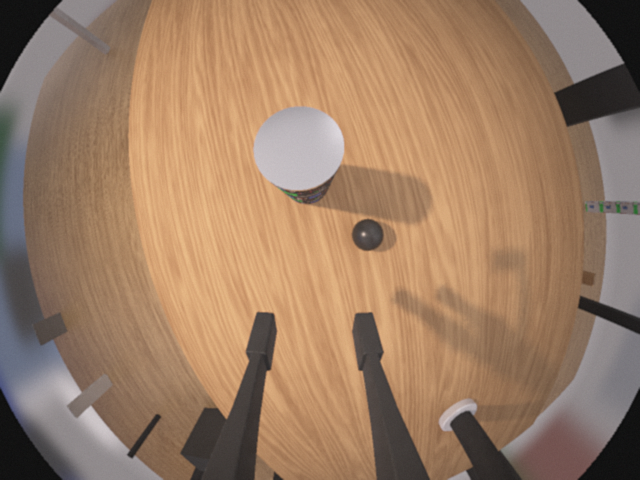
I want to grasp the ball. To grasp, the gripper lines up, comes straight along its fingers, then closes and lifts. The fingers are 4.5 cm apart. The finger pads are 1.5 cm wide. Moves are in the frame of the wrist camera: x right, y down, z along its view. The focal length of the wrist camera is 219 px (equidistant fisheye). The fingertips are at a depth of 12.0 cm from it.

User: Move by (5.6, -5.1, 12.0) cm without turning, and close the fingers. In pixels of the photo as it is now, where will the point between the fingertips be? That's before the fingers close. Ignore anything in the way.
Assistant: (366, 237)

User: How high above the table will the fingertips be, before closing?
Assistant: 1.8 cm

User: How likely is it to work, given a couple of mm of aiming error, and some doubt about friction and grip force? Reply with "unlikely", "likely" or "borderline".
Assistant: likely
